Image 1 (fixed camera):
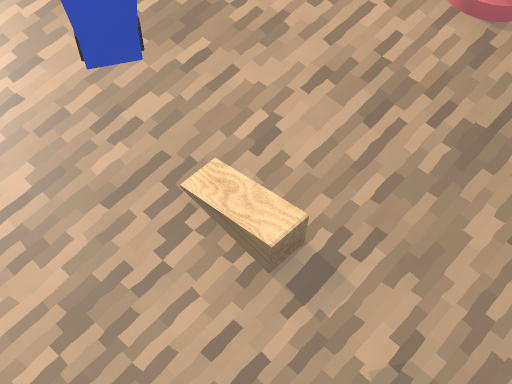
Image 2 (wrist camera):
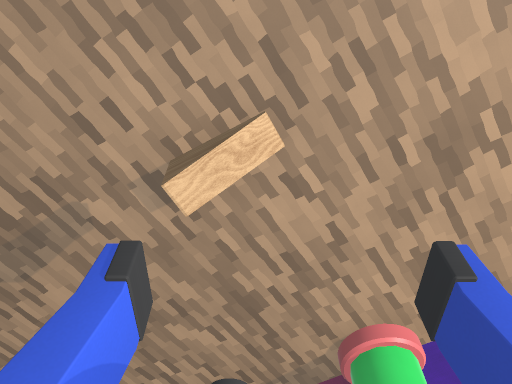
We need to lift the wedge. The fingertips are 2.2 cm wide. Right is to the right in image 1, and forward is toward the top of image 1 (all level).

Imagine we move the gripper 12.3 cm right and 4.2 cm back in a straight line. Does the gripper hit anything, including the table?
No.
